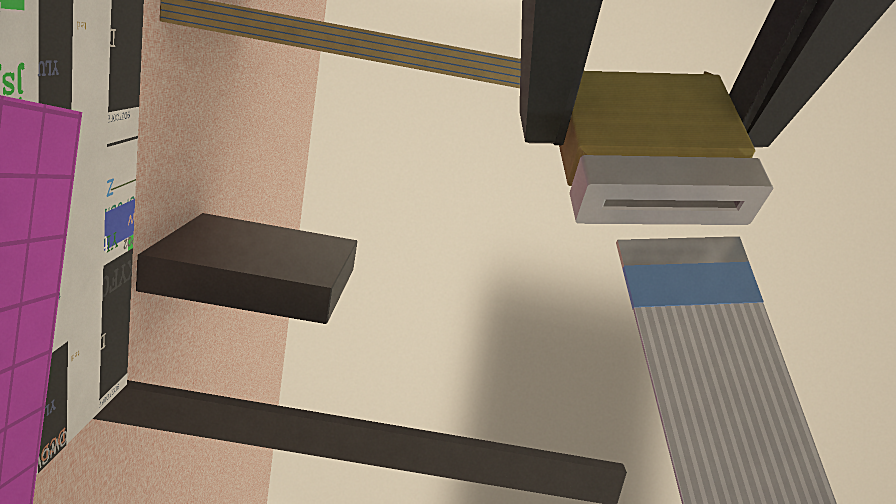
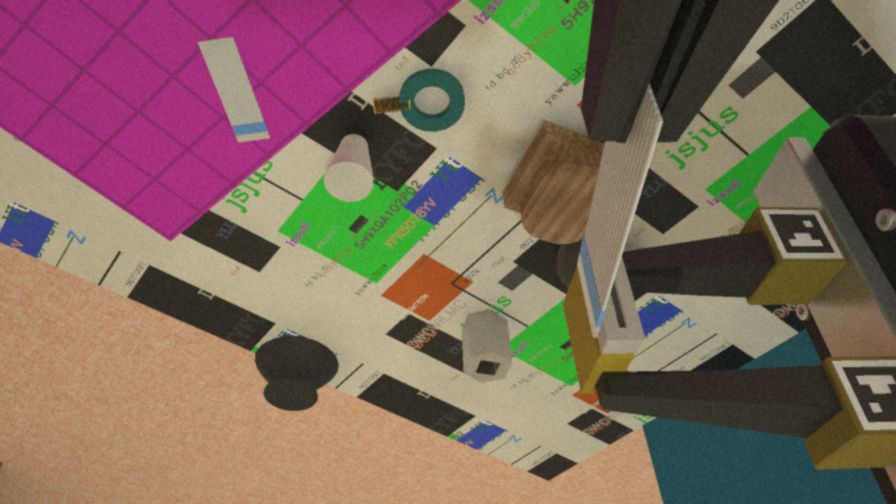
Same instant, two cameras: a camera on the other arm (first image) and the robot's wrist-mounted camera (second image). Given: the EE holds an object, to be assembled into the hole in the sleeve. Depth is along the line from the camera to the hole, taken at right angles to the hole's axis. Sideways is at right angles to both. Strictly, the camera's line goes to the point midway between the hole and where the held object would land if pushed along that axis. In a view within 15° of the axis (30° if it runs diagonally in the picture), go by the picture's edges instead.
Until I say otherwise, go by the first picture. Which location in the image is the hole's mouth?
(672, 205)

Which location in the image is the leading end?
(678, 239)

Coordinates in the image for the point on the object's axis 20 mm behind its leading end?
(721, 380)

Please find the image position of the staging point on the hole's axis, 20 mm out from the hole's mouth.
(719, 341)

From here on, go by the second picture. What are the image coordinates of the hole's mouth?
(613, 289)

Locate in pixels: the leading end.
(586, 299)

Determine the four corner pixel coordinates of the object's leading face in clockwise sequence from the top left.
(577, 264), (581, 264), (597, 337), (593, 337)

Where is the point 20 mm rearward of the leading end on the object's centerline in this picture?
(602, 238)

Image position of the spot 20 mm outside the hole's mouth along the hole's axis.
(643, 225)

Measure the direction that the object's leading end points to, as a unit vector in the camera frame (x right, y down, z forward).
[0.03, 0.59, 0.81]

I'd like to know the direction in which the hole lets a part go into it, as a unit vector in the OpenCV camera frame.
[-0.08, 0.62, 0.78]

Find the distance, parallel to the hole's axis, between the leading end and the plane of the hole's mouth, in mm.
0.5 mm

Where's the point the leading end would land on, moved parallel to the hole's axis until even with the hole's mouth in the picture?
(586, 301)

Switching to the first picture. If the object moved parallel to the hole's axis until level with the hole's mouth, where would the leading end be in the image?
(677, 236)

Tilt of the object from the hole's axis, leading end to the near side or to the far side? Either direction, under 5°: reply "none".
Near side

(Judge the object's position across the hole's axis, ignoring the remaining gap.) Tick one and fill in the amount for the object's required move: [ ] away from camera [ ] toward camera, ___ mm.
Toward camera, 6.8 mm

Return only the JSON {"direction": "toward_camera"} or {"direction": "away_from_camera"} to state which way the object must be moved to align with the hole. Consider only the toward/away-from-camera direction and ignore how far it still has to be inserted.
{"direction": "toward_camera"}
